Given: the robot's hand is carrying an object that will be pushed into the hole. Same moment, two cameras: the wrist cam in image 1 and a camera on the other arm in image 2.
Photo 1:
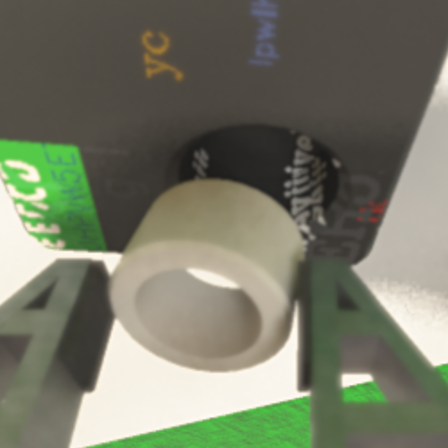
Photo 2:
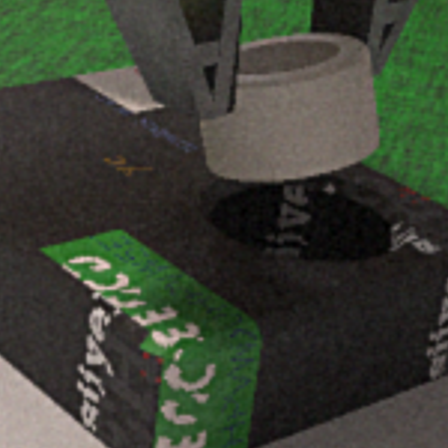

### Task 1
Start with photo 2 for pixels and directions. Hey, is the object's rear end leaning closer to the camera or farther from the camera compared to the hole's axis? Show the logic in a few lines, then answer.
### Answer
If it were straight, the object would be seen about 68° from end-on
It's seen about 72° from end-on
Its rear end leans 72 - 68 = 4° farther from the camera, so its leading end points closer to the camera
Final answer: Farther
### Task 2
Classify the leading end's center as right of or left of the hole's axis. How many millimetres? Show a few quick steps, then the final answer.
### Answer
Leading end at (293, 150), hole at (305, 212)
Gap along the axis ≈ 11.3 mm
Pushed straight in, it lands at (283, 219)
Its miss has a component of 20.8 px left
Scale that way ≈ 6.64 px/mm
Offset = 20.8 / 6.64 = 3.1 mm
Final answer: Left, 3.1 mm
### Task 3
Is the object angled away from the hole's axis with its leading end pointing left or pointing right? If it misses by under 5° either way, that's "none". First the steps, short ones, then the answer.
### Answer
Leading end at (293, 150)
10 mm back along its center line: (283, 84)
If it were straight, that would be at (302, 86)
The difference has a component of 18.6 px left
At about 6.96 px/mm, that's 18.6 / 6.96 = 2.7 mm
Its rear end leans asin(2.7 / 10) = 16° that way, so its leading end points right
Final answer: Right
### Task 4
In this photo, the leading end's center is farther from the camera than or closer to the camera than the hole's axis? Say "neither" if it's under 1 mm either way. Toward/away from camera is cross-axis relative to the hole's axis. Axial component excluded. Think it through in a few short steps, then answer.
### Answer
Photo 2: leading end at (293, 150), hole at (305, 212)
Photo 1: leading end at (223, 247), hole at (258, 193)
Let g be the gap along the axis, d the offset away from photo 2's camera, and s the offset to the right in photo 2
s ≈ -3.1 mm
In photo 2 it looks 8.8 mm out along the axis: 0.91 g + 0.41 d = 8.8
In photo 1 it looks 8.9 mm out along the axis: 0.76 g - 0.45 d + 0.47 s = 8.9
Solving: g = 11.4 mm, d = -3.8 mm
Final answer: Closer
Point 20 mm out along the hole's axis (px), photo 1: (251, 296)
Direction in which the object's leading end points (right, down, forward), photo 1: [0.11, -0.55, 0.83]
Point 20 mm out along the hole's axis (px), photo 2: (323, 89)
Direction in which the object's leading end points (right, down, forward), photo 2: [0.15, 0.93, 0.34]
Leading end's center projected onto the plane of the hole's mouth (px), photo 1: (230, 192)
